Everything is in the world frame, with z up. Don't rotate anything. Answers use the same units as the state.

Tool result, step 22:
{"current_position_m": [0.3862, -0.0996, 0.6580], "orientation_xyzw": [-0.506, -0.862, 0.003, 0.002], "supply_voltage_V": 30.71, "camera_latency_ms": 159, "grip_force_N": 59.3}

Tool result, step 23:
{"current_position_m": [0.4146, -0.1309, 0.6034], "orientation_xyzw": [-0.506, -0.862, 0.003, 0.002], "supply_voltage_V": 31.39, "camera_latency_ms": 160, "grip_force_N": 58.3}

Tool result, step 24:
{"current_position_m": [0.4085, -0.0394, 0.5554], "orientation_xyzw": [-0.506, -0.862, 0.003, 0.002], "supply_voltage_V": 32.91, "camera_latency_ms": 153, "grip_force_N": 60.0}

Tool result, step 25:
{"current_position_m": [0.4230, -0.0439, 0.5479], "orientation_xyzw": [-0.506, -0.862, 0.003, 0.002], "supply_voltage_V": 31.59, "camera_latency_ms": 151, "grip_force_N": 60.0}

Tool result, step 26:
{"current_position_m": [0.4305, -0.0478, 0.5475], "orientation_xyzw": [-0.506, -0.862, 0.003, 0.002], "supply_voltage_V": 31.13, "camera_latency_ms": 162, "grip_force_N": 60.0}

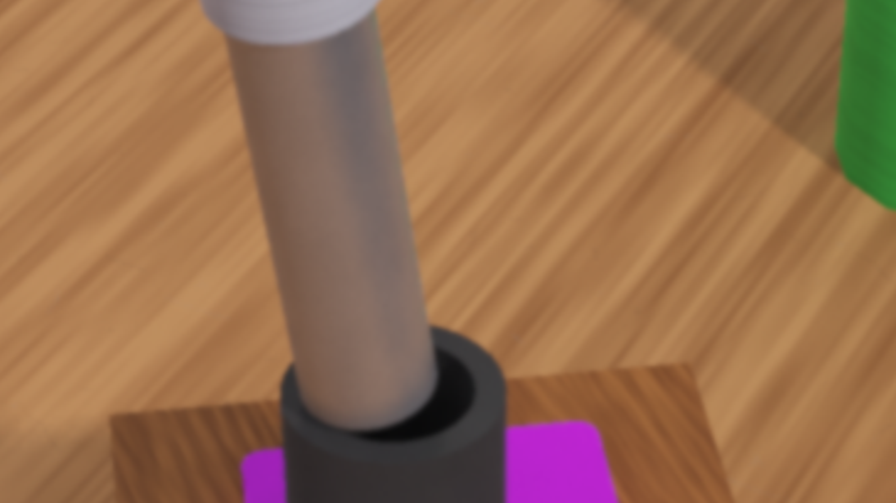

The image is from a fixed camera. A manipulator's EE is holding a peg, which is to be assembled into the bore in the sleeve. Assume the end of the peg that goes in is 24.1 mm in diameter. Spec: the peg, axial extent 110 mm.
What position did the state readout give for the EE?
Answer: [0.4305, -0.0478, 0.5475]

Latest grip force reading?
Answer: 60.0 N

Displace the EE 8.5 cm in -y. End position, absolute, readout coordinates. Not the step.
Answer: [0.4305, -0.1328, 0.5475]

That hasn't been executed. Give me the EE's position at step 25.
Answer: [0.4230, -0.0439, 0.5479]
